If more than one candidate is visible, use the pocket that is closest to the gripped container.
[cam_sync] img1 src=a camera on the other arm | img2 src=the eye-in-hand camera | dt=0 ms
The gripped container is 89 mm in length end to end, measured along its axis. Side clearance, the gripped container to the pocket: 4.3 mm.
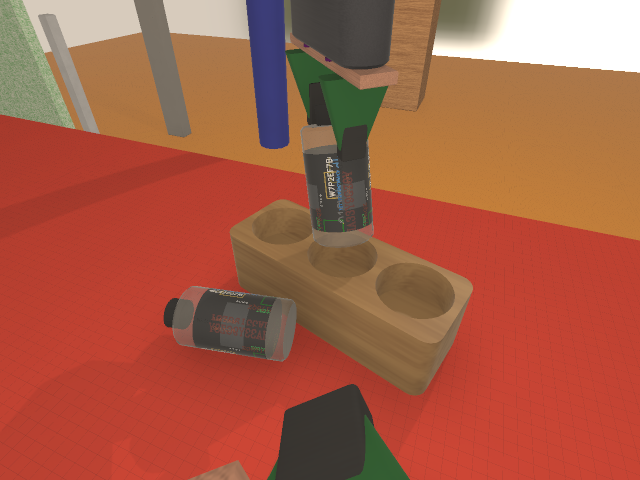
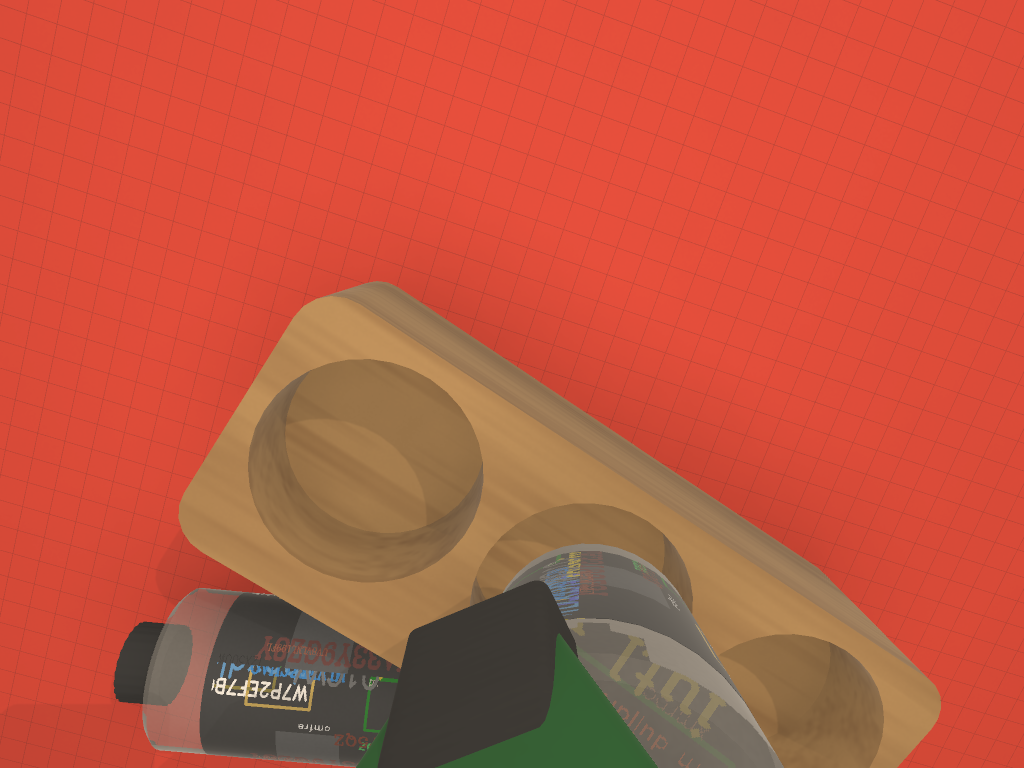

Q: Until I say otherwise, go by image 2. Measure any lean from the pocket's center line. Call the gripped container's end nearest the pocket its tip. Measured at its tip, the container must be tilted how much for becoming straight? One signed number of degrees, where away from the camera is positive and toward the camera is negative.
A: -18°

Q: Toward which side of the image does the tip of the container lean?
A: Right

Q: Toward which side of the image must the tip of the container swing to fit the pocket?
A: Left

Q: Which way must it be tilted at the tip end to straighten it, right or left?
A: left
